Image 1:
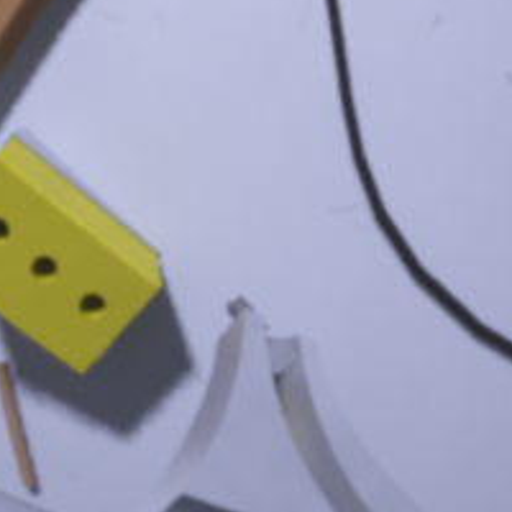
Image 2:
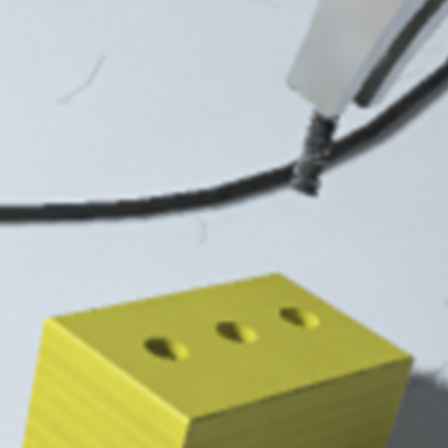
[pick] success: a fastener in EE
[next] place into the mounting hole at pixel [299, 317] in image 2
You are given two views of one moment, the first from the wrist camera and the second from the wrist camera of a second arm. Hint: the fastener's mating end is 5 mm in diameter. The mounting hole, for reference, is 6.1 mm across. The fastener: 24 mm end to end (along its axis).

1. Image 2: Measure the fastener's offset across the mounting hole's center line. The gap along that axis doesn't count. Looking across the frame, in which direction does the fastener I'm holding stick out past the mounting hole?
To the left.
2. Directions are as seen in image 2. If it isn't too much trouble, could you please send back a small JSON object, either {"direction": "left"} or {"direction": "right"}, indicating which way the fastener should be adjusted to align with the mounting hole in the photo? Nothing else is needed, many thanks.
{"direction": "right"}
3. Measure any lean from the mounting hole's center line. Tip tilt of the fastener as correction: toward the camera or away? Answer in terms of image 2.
As correction, the tip should be tilted 8.4° away from the camera.
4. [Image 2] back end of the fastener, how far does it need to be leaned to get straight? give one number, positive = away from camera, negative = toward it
-8.4°
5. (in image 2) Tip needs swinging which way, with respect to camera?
Away from the camera.
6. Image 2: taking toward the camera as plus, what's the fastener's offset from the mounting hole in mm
-31.1 mm
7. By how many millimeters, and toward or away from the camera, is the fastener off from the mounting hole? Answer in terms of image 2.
31.1 mm away from the camera.
